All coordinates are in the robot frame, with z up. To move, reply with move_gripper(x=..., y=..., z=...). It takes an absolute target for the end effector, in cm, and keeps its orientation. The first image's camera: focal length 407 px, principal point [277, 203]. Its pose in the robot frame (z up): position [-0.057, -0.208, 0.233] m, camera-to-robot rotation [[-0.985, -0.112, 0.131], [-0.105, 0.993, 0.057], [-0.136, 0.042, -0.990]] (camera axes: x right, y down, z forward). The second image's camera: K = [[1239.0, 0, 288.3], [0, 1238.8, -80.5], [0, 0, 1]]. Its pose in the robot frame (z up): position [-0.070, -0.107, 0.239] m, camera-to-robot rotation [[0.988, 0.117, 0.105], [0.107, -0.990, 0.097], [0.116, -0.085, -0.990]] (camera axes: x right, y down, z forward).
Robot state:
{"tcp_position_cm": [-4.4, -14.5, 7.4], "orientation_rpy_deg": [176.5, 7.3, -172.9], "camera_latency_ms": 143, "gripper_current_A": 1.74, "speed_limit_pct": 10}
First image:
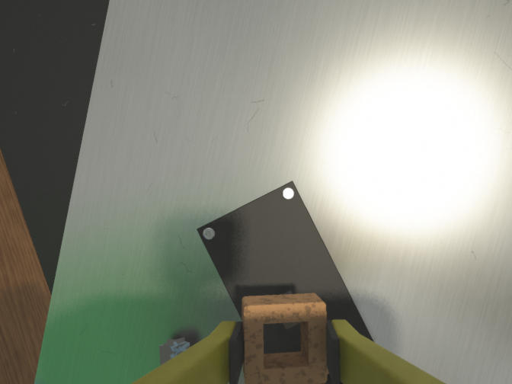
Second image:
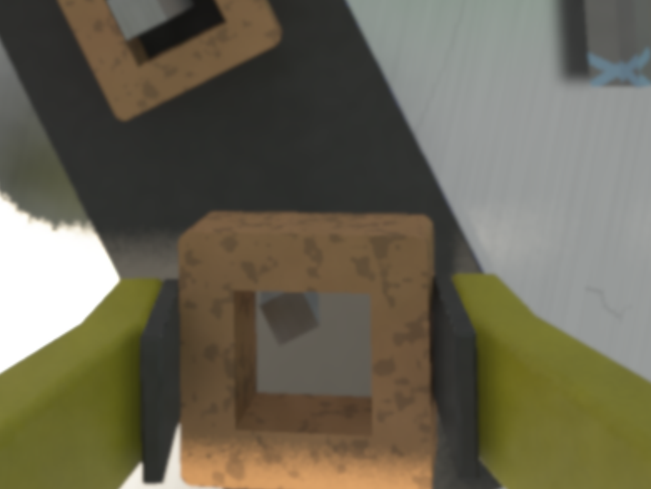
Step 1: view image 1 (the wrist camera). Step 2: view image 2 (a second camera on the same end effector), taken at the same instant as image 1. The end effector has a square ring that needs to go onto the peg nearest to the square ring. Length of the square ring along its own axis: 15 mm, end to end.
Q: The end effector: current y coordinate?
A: -14.5

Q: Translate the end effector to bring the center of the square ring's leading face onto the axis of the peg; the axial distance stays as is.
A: move_gripper(x=-4.8, y=-14.7, z=7.3)

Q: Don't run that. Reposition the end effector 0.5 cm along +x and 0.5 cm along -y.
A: move_gripper(x=-3.9, y=-15.0, z=7.4)
